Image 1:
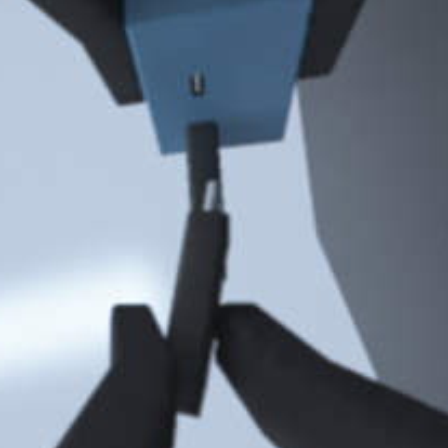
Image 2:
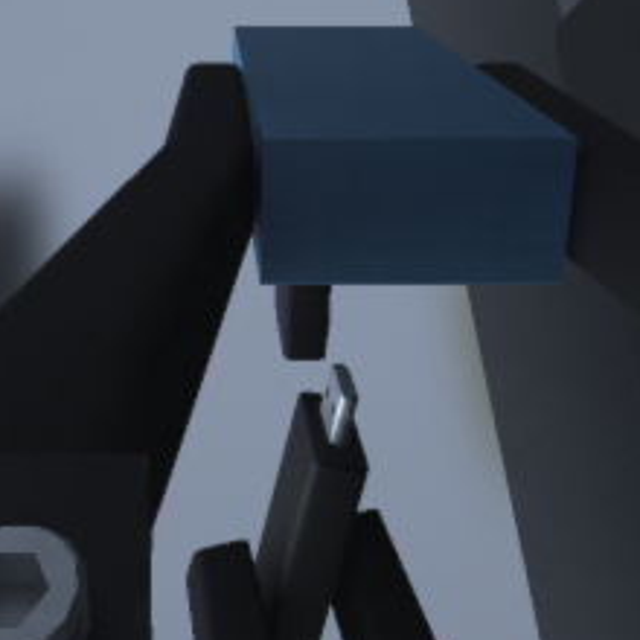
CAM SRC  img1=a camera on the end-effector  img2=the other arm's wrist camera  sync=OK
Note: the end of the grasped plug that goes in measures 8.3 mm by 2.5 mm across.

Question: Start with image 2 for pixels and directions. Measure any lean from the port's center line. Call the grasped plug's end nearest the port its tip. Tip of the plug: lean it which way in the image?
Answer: Left
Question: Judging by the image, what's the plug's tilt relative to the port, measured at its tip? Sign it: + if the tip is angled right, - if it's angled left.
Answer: 11°
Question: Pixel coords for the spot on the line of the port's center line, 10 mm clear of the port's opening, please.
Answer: [328, 266]
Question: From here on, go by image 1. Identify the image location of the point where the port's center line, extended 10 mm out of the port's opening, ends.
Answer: [200, 129]
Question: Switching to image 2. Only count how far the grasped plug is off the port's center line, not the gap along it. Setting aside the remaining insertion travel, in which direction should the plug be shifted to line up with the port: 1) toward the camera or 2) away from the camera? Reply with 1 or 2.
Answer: 2
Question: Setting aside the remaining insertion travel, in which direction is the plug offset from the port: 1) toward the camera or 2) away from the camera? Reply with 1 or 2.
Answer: 1
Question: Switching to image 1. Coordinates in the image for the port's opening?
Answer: [197, 85]
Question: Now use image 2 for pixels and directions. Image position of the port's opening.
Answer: [330, 196]
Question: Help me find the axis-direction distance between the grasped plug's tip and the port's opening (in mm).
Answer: 25
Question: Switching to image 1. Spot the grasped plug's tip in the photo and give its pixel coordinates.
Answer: [216, 189]
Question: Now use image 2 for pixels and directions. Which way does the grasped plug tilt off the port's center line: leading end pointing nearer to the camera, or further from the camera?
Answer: Further
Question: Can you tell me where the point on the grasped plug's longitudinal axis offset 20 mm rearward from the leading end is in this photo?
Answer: [309, 509]
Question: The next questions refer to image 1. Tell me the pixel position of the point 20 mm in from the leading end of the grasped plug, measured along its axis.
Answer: [199, 290]
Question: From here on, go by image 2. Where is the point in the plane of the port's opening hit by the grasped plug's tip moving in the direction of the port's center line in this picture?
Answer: [353, 208]
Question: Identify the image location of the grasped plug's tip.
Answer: [345, 380]
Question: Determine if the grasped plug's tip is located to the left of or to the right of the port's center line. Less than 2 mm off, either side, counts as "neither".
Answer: Right
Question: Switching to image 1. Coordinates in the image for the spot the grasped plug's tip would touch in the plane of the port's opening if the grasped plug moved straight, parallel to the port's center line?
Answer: [207, 74]
